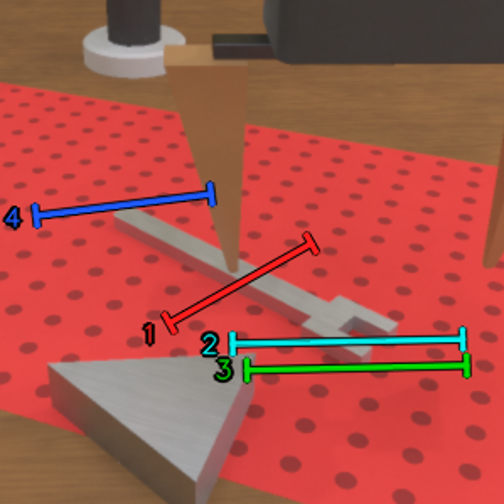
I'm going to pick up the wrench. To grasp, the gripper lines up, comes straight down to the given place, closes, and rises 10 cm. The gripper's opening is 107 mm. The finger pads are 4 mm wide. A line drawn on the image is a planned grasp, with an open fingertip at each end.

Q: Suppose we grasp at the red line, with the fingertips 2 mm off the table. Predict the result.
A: It's held firmly, and lifts cleanly.
